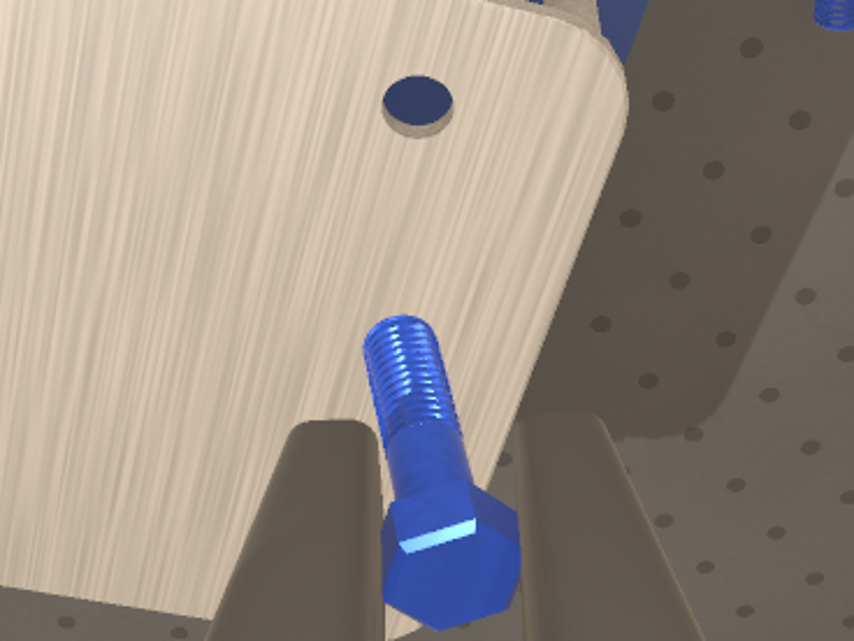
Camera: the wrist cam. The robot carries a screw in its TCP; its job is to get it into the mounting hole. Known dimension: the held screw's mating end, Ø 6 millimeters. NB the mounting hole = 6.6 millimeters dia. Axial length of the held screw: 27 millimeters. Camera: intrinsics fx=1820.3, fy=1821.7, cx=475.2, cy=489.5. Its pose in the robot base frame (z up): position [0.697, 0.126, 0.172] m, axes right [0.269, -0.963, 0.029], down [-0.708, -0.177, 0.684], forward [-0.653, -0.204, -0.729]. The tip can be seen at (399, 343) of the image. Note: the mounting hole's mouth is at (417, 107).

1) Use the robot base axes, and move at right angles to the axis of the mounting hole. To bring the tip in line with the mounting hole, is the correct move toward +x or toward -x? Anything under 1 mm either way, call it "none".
+x
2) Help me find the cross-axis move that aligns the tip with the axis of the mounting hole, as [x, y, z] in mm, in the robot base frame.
[2.2, -1.1, 0.0]
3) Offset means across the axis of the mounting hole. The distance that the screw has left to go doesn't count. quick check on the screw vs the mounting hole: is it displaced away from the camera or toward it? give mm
away from the camera, 1.8 mm
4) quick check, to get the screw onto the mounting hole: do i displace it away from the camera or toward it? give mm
toward the camera, 1.8 mm
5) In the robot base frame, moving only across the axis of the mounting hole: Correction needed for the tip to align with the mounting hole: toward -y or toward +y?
-y
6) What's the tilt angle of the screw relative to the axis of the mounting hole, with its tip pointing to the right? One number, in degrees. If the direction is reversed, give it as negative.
-8
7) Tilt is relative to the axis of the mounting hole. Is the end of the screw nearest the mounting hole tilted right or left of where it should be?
left
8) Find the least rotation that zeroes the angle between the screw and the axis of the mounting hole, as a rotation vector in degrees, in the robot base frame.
[-8, -3, 0]
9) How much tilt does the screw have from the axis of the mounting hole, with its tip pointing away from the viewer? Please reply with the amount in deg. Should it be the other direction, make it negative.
1
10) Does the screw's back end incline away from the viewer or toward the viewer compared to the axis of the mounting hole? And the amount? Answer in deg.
toward, 1 deg
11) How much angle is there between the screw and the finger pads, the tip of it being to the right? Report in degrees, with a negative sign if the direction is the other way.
-8
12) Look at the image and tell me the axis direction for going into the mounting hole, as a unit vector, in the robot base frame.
[0.00, 0.00, -1.00]
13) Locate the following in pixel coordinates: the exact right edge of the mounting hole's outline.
(454, 107)
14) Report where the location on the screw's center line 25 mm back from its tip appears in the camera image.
(452, 564)
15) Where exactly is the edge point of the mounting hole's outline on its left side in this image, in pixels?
(381, 107)
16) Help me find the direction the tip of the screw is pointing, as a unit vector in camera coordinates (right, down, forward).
[-0.17, -0.67, 0.73]
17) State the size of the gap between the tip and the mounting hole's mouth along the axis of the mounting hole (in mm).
31.9 mm
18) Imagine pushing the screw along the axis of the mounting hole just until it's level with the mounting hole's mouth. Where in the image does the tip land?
(400, 124)
